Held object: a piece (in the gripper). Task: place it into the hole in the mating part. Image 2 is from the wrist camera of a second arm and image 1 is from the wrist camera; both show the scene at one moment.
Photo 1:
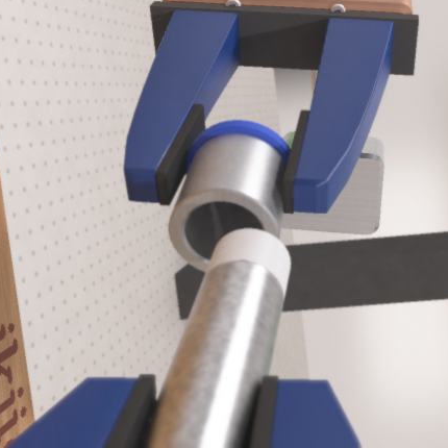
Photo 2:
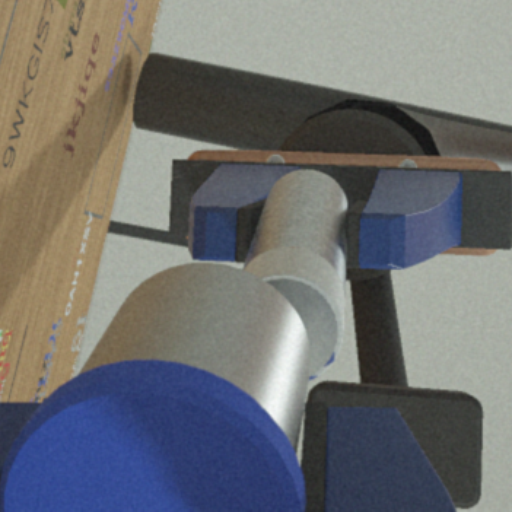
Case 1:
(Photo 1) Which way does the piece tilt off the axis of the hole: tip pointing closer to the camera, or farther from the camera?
Farther
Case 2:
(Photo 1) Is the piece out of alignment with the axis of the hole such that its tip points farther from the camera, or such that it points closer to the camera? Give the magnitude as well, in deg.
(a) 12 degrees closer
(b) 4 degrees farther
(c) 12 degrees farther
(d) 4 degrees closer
b
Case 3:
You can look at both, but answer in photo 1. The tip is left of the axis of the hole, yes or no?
No
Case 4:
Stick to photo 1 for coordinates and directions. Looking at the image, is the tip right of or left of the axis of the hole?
Right
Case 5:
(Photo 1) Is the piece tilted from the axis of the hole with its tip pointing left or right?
Right
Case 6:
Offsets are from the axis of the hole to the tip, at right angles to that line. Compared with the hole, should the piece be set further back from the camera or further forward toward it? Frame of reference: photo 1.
Further back
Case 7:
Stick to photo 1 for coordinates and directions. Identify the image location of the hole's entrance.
(223, 235)
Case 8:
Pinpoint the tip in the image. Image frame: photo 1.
(252, 259)
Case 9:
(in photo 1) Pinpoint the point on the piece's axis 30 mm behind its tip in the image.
(216, 386)
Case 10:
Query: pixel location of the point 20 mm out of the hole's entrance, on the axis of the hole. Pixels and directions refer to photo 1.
(204, 308)
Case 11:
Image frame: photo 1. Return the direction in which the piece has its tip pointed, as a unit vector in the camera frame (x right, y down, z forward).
[0.04, -0.42, 0.90]
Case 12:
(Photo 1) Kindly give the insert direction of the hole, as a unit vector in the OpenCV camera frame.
[0.01, -0.50, 0.87]
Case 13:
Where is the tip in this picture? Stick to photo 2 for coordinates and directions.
(284, 331)
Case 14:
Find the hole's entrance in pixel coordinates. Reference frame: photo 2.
(210, 355)
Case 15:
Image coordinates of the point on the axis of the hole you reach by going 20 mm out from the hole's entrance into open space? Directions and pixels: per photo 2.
(240, 274)
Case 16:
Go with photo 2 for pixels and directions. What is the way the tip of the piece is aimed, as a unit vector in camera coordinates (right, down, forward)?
[-0.03, 0.14, -0.99]
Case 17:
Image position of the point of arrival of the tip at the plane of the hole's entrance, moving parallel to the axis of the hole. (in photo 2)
(273, 374)
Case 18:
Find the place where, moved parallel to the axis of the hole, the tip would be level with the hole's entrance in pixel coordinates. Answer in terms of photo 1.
(258, 228)
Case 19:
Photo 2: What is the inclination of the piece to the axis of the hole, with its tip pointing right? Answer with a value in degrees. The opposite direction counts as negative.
1
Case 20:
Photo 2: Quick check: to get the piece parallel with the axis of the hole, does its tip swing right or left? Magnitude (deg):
Left, 1 degree
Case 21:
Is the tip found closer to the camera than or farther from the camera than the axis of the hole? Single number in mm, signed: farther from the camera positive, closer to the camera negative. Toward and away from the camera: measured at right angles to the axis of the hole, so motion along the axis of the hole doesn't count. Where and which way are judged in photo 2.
0.0
